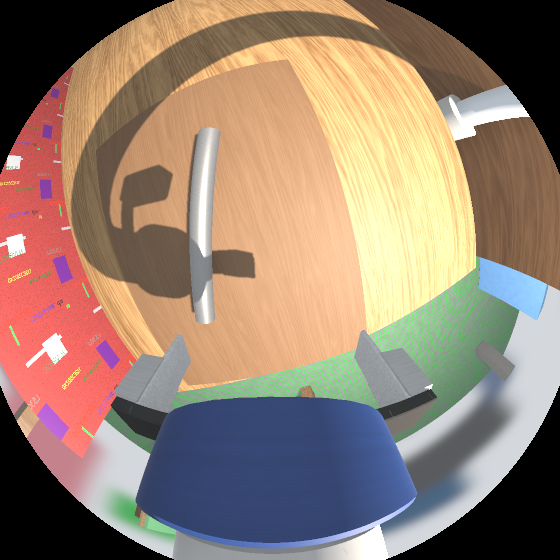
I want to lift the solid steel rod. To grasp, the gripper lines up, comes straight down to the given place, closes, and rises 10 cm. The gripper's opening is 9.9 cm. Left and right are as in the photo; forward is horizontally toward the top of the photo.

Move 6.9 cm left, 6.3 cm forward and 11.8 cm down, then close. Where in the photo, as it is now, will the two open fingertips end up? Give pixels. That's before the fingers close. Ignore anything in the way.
(169, 231) and (252, 224)

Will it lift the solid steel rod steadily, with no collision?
Yes.
